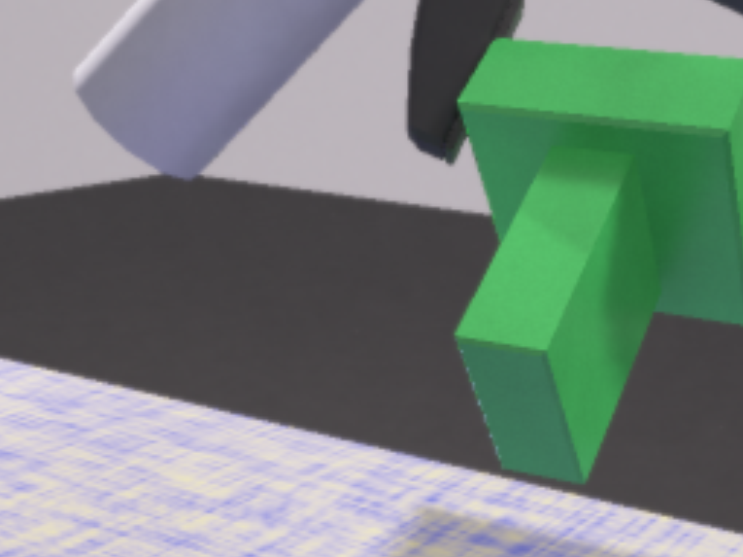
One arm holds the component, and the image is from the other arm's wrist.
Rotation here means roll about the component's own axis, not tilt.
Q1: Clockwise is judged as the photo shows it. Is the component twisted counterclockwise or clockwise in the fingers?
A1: Counterclockwise

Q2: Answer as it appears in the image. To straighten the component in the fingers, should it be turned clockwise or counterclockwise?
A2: Clockwise

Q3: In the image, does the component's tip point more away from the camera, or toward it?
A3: Toward

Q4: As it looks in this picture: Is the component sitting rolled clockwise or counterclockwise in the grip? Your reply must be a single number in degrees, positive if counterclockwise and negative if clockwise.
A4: 25
